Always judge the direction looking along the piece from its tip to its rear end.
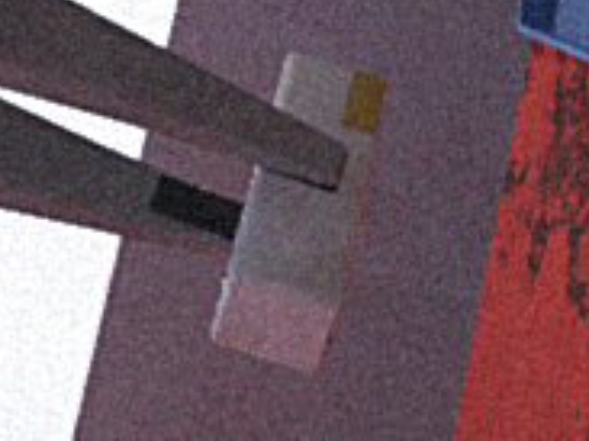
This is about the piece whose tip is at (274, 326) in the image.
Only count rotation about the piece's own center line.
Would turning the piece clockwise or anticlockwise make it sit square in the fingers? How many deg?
clockwise, 5.1°
